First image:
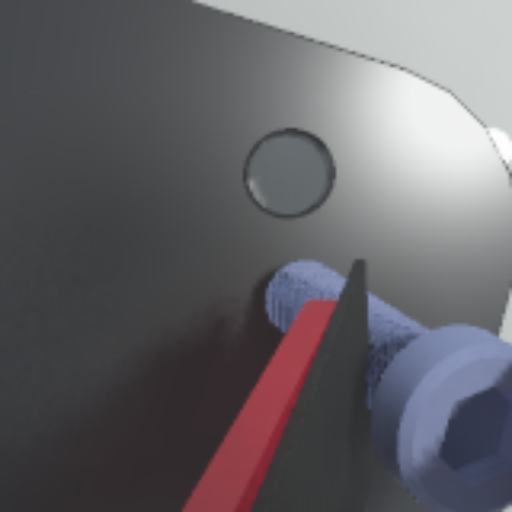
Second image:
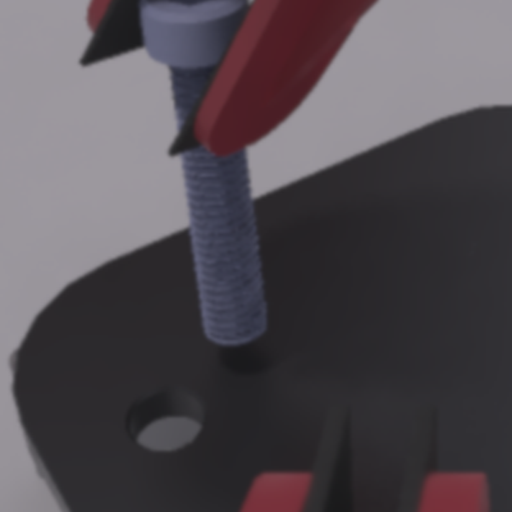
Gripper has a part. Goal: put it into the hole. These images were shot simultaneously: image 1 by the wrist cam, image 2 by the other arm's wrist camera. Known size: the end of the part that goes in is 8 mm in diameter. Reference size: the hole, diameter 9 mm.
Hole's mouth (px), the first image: (290, 173)
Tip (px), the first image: (301, 296)
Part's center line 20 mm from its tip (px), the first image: (362, 342)
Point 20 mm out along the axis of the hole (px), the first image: (305, 164)
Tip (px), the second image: (235, 327)
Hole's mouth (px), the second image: (166, 417)
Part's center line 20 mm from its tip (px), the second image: (218, 191)
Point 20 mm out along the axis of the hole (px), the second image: (146, 310)
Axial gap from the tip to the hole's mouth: 4.4 mm
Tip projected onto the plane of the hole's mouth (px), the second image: (238, 350)
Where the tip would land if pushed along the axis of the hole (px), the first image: (298, 293)
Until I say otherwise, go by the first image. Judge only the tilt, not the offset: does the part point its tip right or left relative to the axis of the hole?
Left
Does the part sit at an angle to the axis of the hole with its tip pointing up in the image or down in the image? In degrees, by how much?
Up, 9 degrees
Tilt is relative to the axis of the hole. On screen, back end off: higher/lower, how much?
Lower, 9°
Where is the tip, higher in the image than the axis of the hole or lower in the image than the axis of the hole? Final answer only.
Lower
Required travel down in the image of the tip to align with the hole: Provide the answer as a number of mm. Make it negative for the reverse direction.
-13.0
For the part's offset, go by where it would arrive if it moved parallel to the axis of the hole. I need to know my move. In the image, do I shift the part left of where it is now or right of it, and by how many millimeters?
Left of it, 1.4 mm
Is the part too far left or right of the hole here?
right
